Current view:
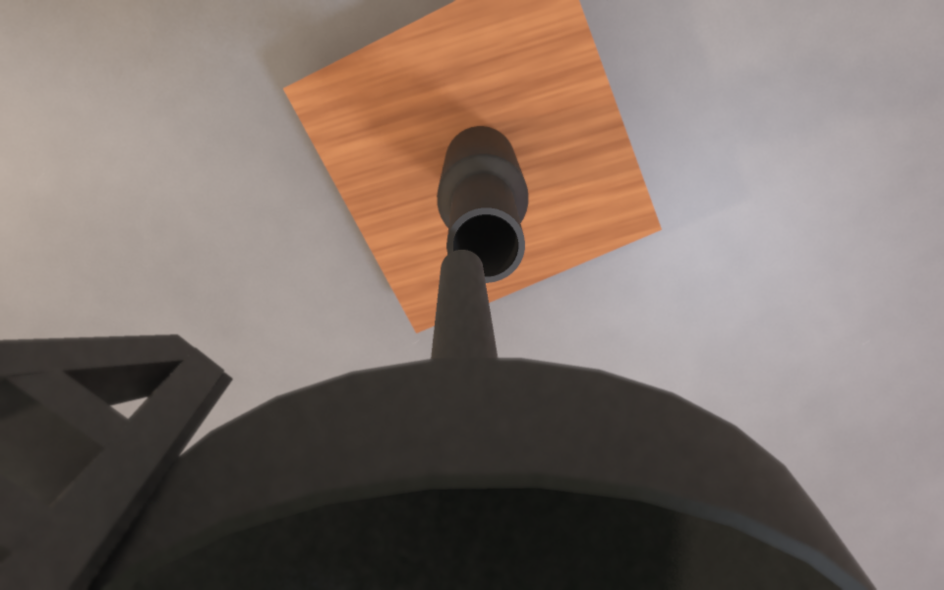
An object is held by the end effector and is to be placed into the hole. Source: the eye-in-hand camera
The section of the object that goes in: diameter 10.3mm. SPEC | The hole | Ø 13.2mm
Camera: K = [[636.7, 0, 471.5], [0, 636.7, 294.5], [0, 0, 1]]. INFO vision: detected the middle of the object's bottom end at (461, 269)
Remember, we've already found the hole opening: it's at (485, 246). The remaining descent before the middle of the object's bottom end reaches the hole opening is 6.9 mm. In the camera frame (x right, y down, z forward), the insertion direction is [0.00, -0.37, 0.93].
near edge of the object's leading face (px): (461, 249)
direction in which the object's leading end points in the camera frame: [-0.03, -0.42, 0.91]
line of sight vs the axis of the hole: 18 degrees
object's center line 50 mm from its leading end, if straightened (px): (455, 410)
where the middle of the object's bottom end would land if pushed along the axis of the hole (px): (462, 258)
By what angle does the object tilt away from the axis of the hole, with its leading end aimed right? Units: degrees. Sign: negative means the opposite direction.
-1
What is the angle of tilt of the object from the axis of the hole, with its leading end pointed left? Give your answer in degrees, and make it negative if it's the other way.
1
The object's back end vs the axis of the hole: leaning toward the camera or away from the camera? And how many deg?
away, 3 degrees
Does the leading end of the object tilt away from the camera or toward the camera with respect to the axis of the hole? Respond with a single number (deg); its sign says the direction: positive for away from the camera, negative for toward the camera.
-3
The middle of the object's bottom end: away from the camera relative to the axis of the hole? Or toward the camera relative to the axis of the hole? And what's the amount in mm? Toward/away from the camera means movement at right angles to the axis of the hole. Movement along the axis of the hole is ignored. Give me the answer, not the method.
away, 2 mm
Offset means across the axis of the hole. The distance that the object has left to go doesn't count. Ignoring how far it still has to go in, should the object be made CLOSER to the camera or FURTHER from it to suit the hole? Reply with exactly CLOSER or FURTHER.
CLOSER
